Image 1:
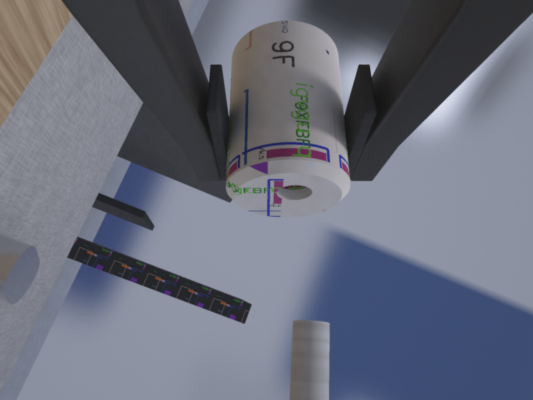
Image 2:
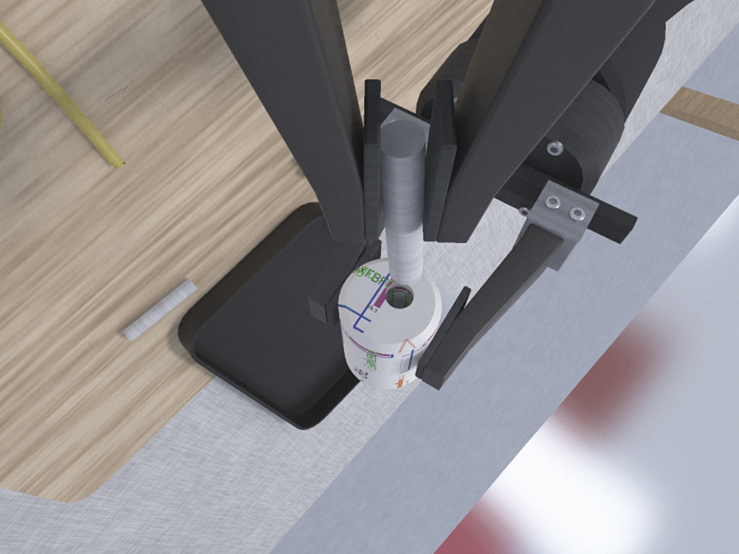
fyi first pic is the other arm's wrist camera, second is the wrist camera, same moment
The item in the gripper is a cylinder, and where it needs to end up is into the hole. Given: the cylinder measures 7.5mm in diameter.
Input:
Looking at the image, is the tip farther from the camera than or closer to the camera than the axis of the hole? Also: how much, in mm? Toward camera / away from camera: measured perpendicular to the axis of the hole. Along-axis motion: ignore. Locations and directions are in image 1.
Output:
5.1 mm farther
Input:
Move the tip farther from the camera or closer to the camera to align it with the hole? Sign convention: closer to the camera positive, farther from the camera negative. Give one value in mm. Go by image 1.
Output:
5.1
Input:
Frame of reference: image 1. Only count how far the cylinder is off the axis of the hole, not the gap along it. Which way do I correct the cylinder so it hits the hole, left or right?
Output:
left
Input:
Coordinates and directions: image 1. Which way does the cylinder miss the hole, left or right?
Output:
right
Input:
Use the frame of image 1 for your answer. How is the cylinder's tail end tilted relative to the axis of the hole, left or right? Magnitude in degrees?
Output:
4° left
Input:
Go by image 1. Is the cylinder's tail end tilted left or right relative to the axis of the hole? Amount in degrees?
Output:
4° left
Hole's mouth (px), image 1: (294, 192)
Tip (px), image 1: (311, 322)
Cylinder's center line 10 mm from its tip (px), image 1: (309, 375)
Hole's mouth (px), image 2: (399, 295)
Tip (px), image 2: (405, 269)
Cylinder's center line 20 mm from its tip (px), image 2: (404, 221)
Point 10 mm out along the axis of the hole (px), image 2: (401, 279)
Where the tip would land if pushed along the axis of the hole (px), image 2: (400, 314)
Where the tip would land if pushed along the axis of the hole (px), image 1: (305, 201)
